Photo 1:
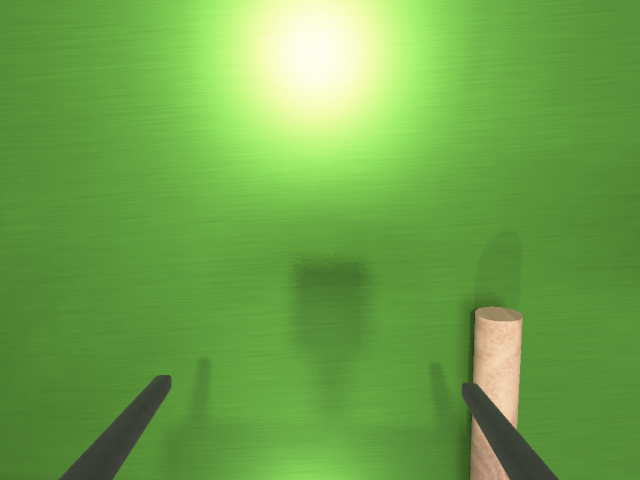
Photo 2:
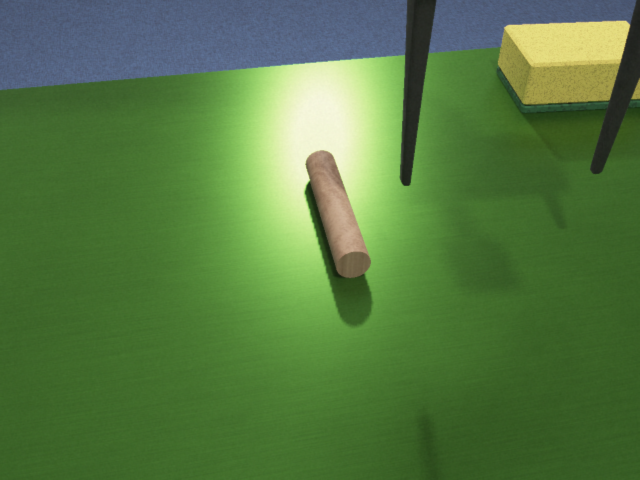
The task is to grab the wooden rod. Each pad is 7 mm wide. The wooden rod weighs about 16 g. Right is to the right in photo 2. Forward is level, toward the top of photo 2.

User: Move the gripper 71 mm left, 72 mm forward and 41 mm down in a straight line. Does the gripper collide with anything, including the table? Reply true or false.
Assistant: false
